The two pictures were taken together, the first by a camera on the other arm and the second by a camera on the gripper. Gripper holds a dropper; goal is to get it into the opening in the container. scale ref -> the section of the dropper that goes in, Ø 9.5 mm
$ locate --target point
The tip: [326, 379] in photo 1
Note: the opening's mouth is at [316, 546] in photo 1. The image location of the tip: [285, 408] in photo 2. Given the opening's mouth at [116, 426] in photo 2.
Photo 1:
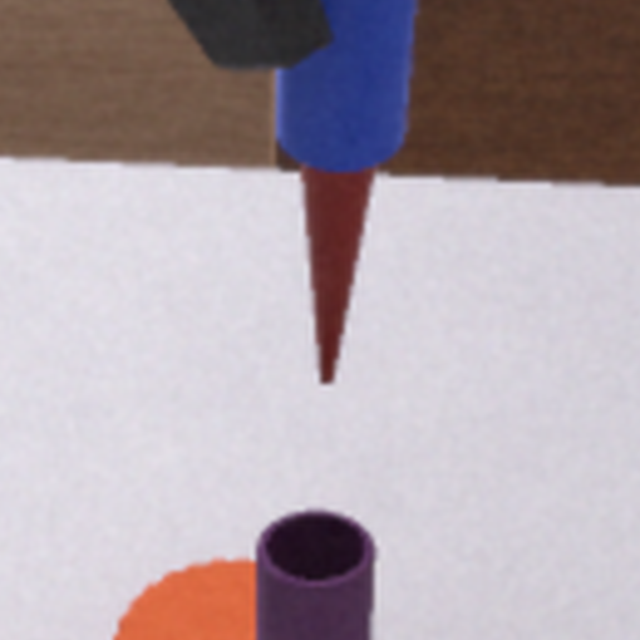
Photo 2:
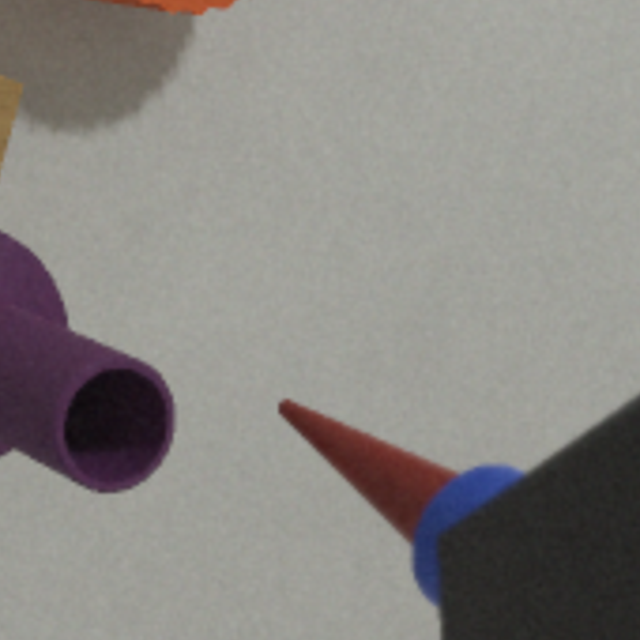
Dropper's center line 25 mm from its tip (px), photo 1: [335, 222]
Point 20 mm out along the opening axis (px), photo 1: [318, 422]
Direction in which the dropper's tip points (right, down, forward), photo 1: [0.01, 0.60, 0.80]
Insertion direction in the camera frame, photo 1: [0.02, 0.69, 0.73]
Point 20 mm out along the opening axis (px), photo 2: [210, 472]
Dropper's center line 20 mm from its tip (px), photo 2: [380, 472]
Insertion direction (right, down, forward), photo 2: [-0.61, -0.37, 0.69]
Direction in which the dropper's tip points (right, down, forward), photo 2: [-0.53, -0.46, 0.71]
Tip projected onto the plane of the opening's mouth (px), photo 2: [198, 371]
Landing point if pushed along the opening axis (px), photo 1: [324, 489]

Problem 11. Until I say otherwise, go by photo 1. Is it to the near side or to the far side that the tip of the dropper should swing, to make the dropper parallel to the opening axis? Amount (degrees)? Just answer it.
7° to the near side

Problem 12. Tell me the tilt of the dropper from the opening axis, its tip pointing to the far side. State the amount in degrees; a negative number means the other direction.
7

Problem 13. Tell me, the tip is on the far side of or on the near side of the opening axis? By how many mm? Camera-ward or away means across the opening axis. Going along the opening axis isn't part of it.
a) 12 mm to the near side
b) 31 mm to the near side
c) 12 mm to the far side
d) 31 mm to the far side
c

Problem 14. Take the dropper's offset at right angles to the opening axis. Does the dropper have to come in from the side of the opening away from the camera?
Yes
